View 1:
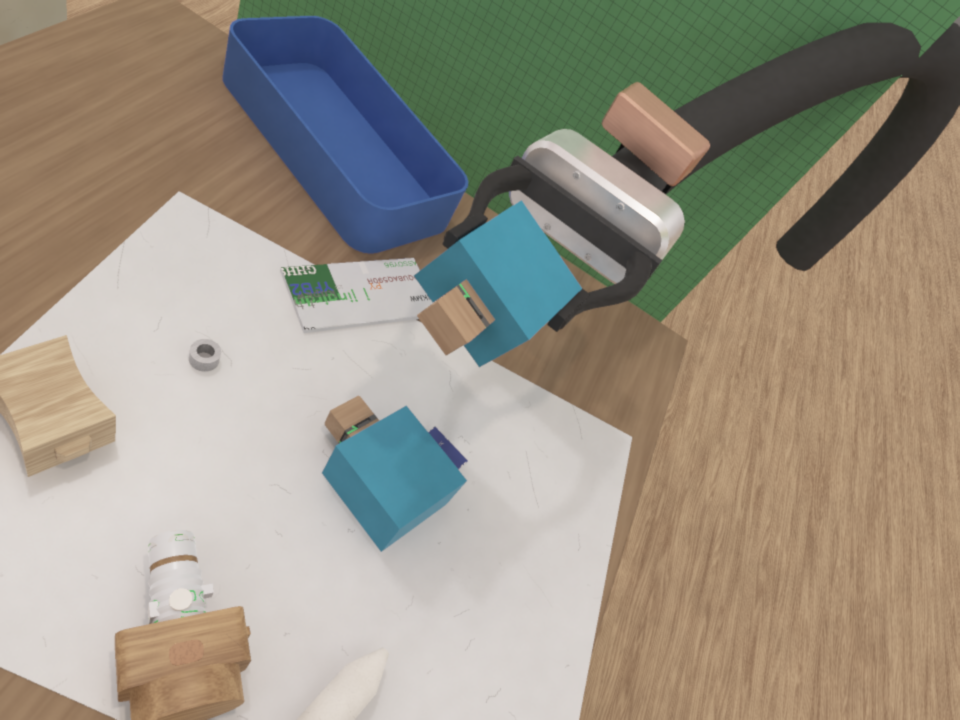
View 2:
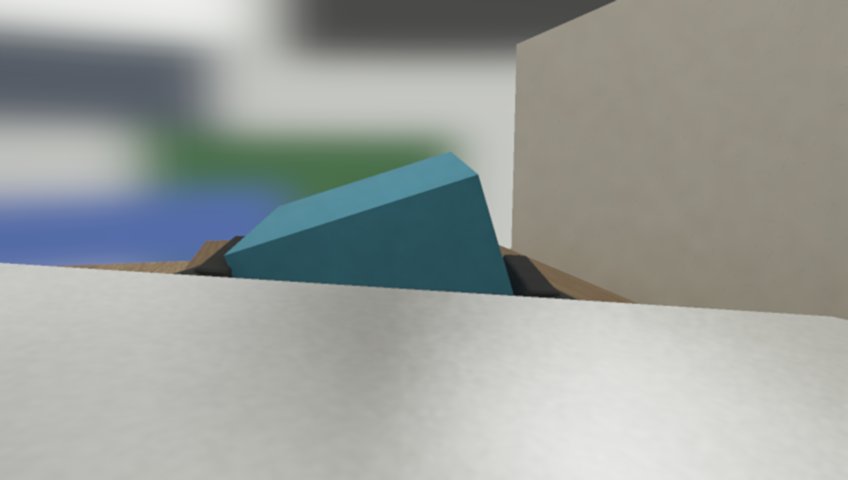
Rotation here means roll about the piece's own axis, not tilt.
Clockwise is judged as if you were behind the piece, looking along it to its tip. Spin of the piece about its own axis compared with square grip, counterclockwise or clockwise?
counterclockwise

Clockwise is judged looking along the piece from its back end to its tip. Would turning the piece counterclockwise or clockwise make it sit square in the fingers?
clockwise

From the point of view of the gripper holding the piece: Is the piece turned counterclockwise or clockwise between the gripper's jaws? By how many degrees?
counterclockwise, 22°

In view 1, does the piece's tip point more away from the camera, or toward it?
toward

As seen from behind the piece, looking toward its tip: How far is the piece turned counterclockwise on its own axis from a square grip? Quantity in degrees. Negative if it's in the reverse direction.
22
